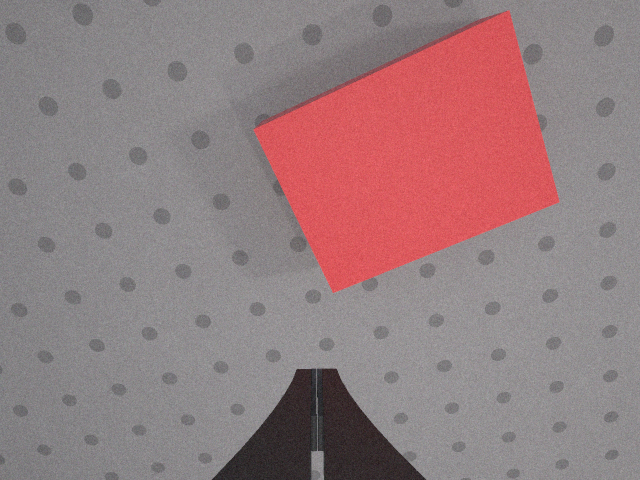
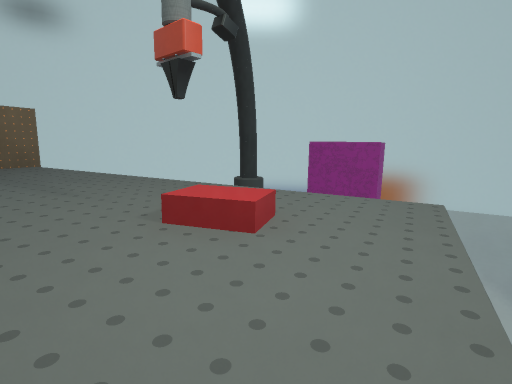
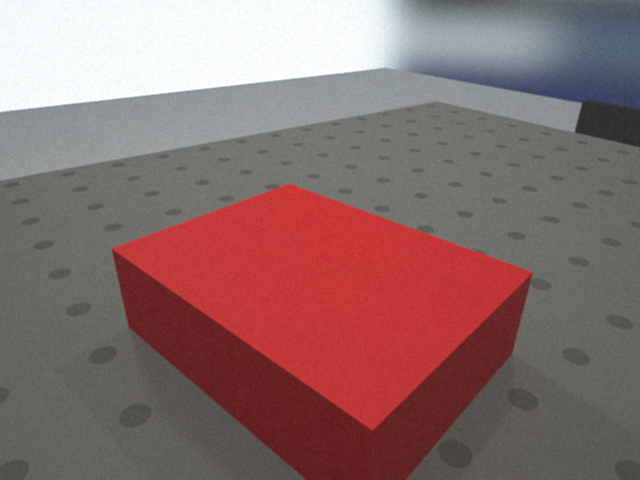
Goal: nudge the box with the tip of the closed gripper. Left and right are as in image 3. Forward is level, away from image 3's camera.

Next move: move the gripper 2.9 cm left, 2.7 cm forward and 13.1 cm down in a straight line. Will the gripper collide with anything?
No
